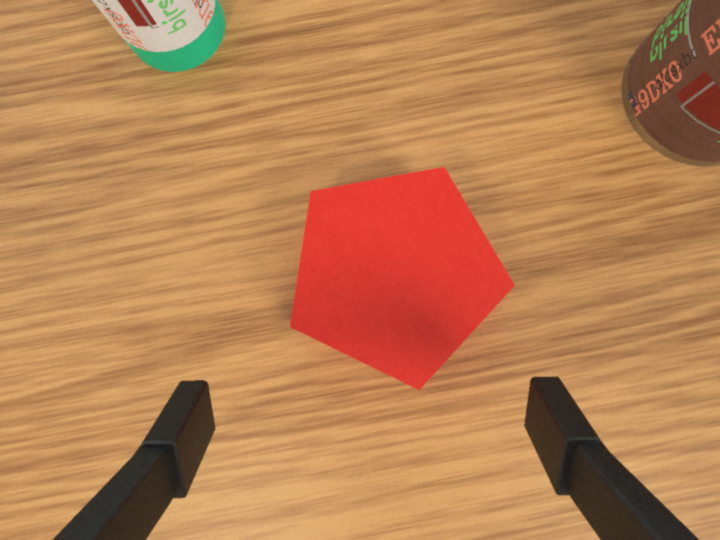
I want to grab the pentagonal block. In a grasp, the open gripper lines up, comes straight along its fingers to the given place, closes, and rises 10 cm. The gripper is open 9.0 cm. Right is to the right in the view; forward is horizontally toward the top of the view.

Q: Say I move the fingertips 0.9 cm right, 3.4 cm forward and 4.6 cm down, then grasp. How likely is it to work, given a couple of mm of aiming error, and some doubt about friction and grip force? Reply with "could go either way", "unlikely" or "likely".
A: likely

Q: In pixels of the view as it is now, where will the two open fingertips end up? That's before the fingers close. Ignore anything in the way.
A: (277, 301) and (505, 298)

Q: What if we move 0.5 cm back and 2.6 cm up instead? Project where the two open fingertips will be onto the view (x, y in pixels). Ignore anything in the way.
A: (174, 443) and (566, 439)

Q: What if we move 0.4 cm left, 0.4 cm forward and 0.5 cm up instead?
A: (193, 392) and (516, 388)
